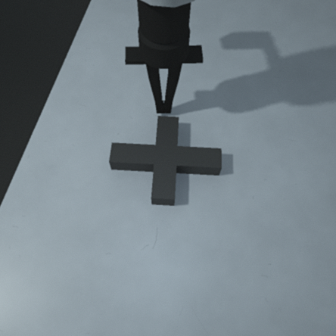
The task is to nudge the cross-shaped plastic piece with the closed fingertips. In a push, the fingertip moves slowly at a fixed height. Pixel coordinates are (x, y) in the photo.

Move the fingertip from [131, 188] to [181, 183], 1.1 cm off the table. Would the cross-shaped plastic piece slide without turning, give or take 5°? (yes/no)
no
